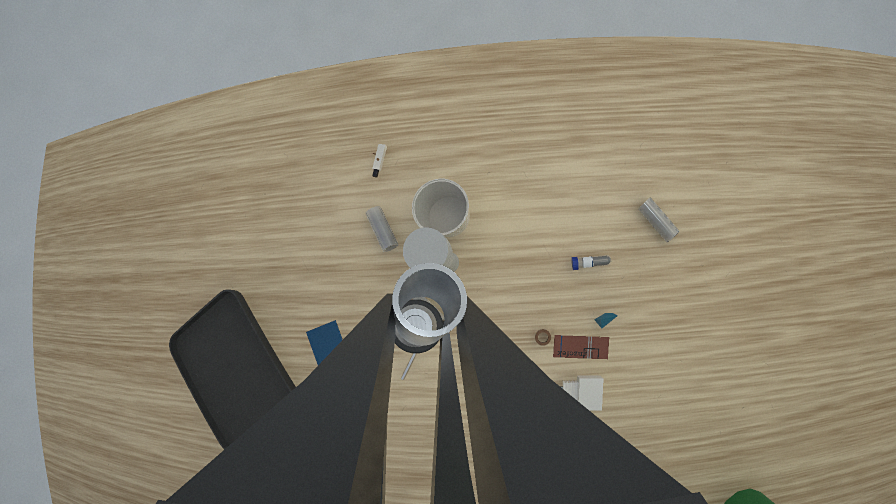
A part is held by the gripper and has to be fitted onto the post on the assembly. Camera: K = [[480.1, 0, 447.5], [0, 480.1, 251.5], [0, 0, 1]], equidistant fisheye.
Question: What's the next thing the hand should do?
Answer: Tilt the part's rear end 3 degrees left and 4 degrees toward the bottom of the picture, pivoting on its leading end. Move the part 2 mm left and 2 mm toward the bottom of the picture. Then push it straight on.

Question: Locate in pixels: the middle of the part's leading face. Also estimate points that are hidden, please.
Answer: (421, 318)

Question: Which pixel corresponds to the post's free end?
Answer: (415, 325)

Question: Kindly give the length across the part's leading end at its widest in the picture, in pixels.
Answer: 54

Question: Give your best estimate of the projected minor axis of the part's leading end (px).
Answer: 53

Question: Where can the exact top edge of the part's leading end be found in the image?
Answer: (421, 292)

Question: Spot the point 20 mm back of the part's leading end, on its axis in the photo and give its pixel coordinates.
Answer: (424, 312)

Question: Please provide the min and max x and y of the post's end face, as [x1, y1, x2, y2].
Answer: [398, 308, 432, 342]

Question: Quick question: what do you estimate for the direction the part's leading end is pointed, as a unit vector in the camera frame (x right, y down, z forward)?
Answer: [-0.10, 0.24, 0.97]

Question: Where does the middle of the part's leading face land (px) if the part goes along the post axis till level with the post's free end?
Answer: (421, 319)

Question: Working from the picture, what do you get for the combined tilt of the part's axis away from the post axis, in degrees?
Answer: 5
